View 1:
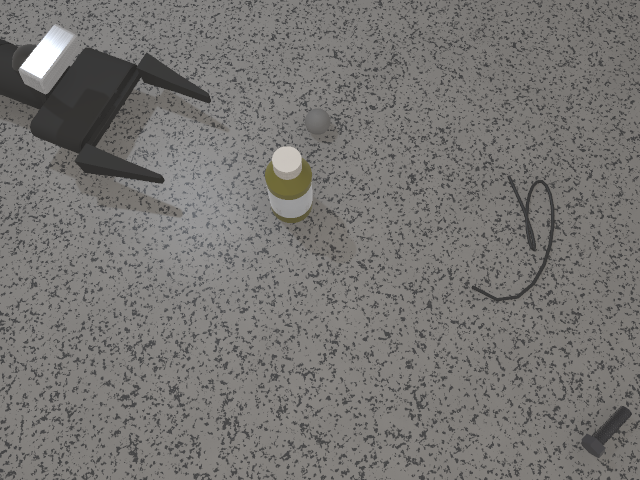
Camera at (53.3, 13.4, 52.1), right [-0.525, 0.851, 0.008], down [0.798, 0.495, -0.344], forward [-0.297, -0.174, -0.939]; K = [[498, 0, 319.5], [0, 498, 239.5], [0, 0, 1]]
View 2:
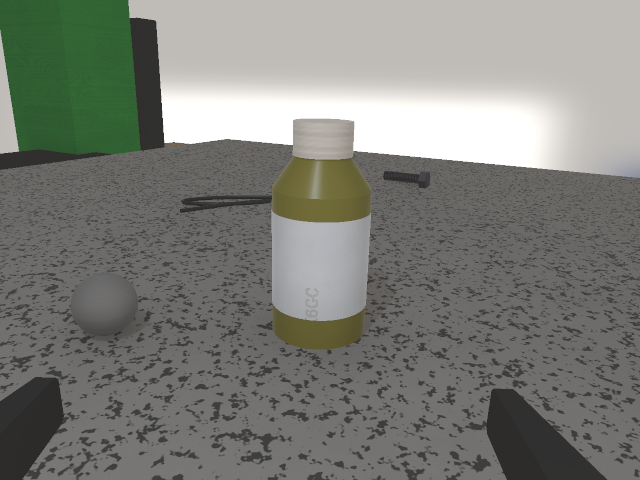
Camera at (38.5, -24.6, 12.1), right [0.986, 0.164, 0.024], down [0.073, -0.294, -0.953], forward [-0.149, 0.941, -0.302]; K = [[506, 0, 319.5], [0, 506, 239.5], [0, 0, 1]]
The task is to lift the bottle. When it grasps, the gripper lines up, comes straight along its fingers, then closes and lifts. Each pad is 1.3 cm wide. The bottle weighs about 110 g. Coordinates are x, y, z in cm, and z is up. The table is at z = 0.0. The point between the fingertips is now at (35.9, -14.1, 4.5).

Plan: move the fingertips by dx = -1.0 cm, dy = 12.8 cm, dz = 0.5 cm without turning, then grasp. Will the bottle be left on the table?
No.

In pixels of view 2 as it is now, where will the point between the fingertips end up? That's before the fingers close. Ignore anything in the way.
(320, 234)

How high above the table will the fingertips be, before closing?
5.0 cm

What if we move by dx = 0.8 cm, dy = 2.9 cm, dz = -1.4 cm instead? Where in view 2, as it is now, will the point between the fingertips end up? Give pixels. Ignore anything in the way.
(323, 389)
